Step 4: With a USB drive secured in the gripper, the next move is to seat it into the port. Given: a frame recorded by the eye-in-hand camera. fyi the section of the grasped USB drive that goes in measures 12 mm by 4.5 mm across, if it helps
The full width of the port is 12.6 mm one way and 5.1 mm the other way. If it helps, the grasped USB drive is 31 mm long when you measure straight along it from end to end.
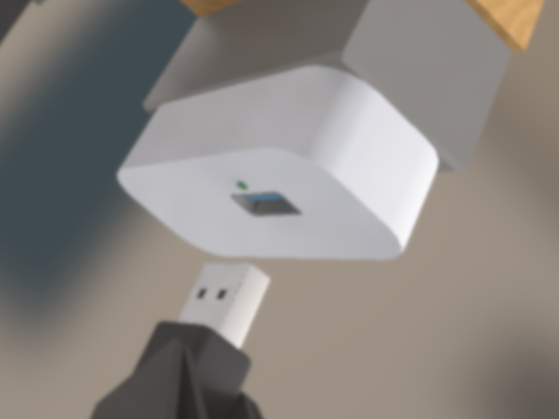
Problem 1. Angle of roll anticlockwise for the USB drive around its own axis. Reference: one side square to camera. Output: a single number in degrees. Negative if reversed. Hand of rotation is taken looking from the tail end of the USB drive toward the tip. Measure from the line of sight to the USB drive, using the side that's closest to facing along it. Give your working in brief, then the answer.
Across its tip, its midline runs from (226, 261) to (246, 277)
Square to the camera, that would run from (224, 263) to (249, 276)
So it's rolled about 32° clockwise
Answer: -32
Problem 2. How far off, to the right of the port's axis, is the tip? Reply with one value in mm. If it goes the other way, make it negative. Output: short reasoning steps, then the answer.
Tip at (236, 269), port at (265, 204)
Gap along the axis ≈ 12.1 mm
Pushed straight in, it lands at (269, 206)
Its miss has a component of 4.6 px to the right
Scale that way ≈ 6.23 px/mm
Offset = 4.6 / 6.23 = 0.7 mm
Answer: 0.7
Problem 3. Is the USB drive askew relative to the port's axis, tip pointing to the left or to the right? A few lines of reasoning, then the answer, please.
Tip at (236, 269)
10 mm back along its center line: (210, 327)
If it were straight, that would be at (207, 326)
The difference has a component of 2.5 px to the right
At about 6.77 px/mm, that's 2.5 / 6.77 = 0.4 mm
Its tail end leans asin(0.4 / 10) = 2° that way, so its tip points to the left
Answer: left
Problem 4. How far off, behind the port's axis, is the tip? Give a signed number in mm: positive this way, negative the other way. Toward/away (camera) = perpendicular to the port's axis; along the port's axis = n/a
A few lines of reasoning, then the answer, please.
Tip at (236, 269), port at (265, 204)
Gap along the axis ≈ 12.1 mm
Pushed straight in, it lands at (269, 206)
Its miss has a component of 0.6 px toward the viewer
Scale that way ≈ 2.34 px/mm
Offset = 0.6 / 2.34 = 0.3 mm
Answer: -0.3
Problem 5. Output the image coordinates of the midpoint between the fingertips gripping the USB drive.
(176, 403)
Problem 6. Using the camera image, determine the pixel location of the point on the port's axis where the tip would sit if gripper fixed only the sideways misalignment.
(232, 267)
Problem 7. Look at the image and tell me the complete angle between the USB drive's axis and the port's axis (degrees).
2°
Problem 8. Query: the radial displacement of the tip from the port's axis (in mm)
0.8 mm
